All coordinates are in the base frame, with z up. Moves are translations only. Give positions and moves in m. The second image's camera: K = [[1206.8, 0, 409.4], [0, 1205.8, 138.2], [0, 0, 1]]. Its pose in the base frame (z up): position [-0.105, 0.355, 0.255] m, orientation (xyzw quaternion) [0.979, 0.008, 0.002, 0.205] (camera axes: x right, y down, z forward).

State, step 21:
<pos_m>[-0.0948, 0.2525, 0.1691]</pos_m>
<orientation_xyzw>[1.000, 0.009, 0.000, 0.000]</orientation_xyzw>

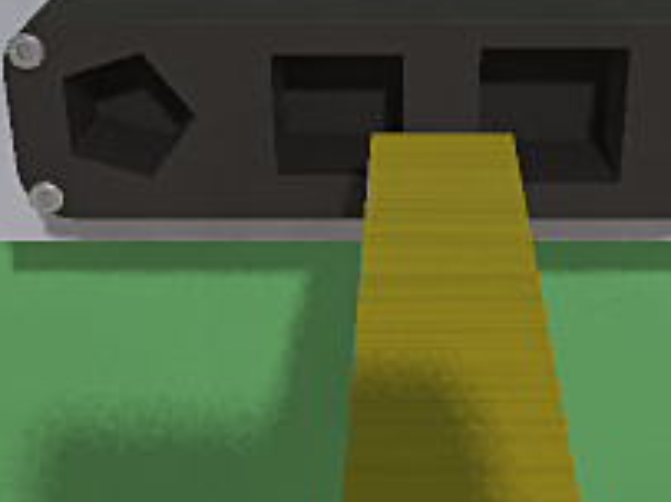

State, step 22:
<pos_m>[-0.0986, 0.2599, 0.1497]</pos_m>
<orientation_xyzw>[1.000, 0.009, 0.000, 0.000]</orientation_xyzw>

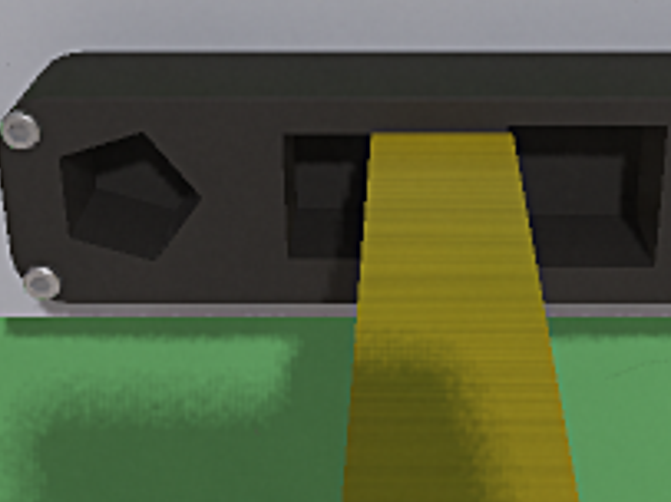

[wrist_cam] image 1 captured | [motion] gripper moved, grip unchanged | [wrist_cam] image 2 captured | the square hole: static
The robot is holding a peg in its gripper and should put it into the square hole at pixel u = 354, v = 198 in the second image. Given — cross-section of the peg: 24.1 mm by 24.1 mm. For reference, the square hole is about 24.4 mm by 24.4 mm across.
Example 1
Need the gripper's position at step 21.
[-0.0948, 0.2525, 0.1691]
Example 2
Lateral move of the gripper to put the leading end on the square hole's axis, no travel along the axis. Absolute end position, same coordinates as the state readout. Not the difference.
[-0.1138, 0.2591, 0.1497]
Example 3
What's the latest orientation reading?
[1.000, 0.009, 0.000, 0.000]
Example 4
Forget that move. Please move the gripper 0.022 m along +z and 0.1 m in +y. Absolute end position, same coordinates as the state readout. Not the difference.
[-0.0986, 0.3599, 0.1717]
